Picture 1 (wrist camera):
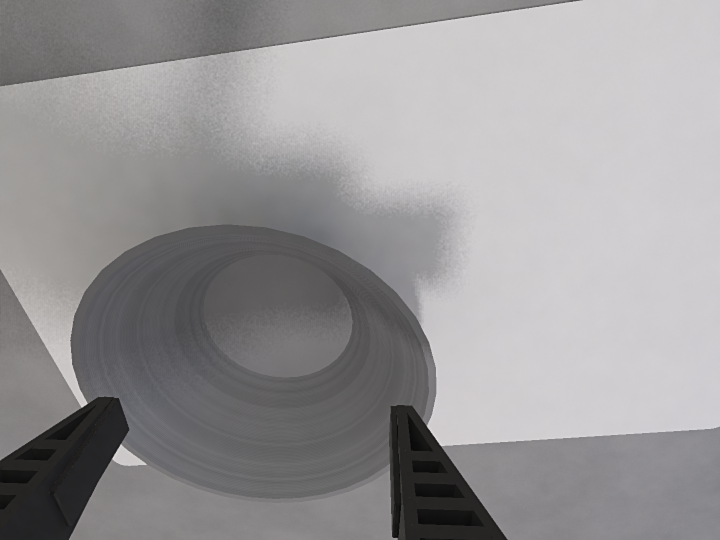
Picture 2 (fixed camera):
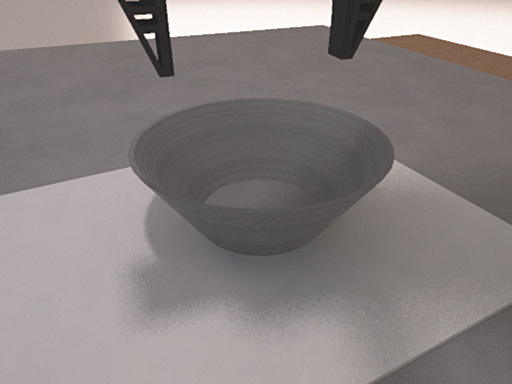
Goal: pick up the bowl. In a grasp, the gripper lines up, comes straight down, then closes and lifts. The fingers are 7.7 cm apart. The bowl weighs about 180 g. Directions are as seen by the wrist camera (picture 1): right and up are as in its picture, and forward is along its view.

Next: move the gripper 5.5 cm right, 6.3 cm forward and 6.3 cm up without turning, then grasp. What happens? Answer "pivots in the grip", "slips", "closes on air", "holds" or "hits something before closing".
hits something before closing

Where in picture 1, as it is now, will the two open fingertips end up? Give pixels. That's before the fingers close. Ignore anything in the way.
[327, 220] and [508, 224]
